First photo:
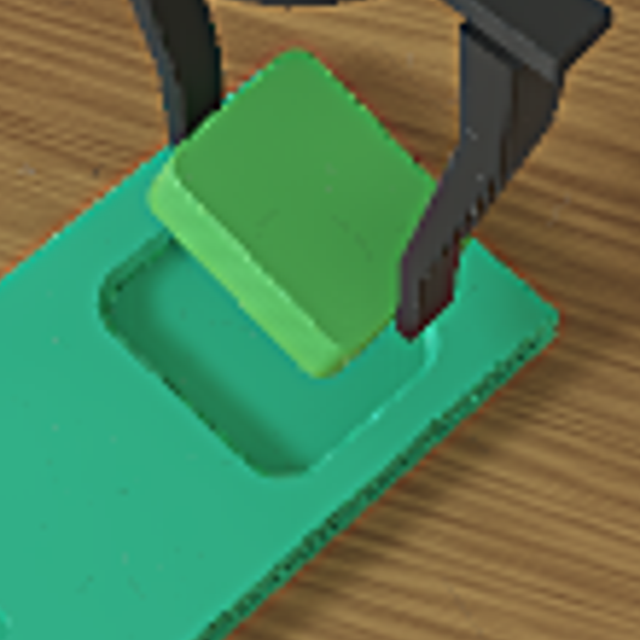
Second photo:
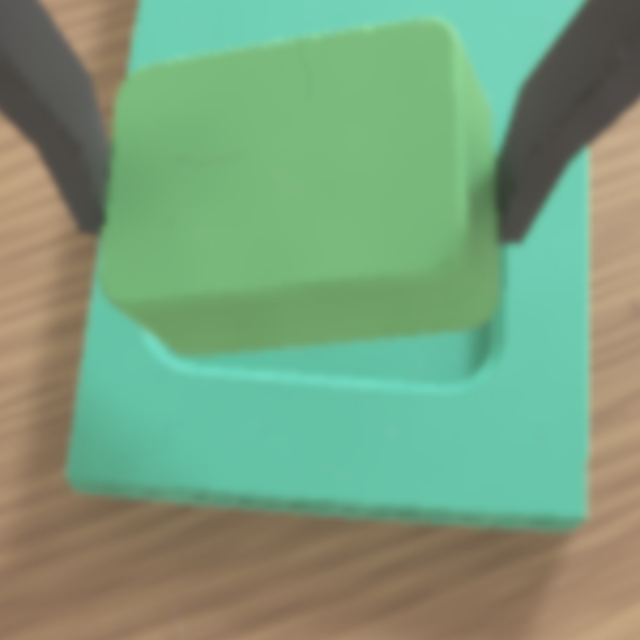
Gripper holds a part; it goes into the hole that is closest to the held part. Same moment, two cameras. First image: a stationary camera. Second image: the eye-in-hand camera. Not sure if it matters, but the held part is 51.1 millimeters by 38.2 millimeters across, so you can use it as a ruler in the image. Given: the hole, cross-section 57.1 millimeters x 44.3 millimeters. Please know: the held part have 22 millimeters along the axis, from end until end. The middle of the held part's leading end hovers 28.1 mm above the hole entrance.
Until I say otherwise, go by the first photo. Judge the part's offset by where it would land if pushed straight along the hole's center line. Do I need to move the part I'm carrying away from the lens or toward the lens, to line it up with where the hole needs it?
I need to move it toward the lens.
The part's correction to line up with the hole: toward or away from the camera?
Toward
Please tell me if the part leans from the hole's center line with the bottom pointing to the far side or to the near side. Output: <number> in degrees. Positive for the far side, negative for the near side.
15
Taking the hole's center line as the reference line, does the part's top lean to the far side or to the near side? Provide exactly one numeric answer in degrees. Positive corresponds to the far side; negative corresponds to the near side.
-15
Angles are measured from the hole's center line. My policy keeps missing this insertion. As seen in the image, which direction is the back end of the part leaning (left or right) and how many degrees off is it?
Right, 14 degrees
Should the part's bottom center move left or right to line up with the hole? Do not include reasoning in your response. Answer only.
Left
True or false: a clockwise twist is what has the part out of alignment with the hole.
False
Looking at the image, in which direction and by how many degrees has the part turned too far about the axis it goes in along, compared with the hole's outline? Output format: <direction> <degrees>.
counterclockwise 3
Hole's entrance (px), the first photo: (267, 322)
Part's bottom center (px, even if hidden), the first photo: (296, 228)
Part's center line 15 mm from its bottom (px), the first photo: (314, 208)
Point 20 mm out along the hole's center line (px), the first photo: (265, 273)
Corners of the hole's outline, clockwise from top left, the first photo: (90, 300), (250, 168), (445, 344), (284, 487)
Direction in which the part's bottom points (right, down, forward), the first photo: [-0.26, 0.37, 0.89]
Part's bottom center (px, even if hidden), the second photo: (327, 224)
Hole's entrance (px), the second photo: (328, 248)
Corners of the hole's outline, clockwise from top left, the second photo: (178, 121), (498, 146), (491, 385), (145, 357)
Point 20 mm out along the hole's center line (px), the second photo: (332, 198)
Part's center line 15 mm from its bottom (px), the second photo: (293, 180)
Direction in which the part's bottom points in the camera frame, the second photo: [0.32, 0.39, 0.86]
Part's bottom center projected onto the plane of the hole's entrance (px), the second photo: (322, 293)
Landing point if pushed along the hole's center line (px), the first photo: (298, 298)
